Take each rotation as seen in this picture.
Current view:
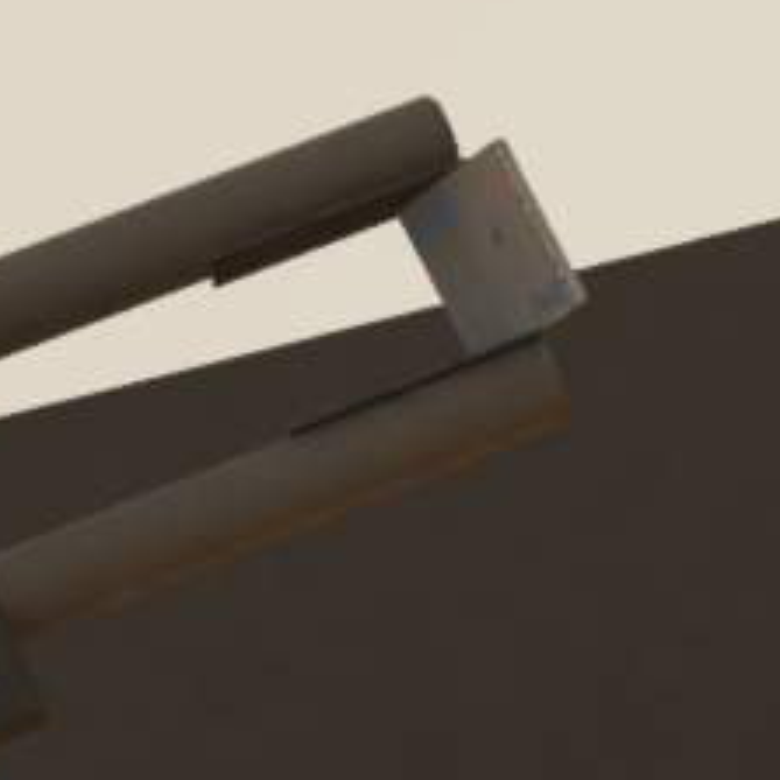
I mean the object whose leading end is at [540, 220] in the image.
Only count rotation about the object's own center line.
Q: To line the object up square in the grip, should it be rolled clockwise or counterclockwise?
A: clockwise
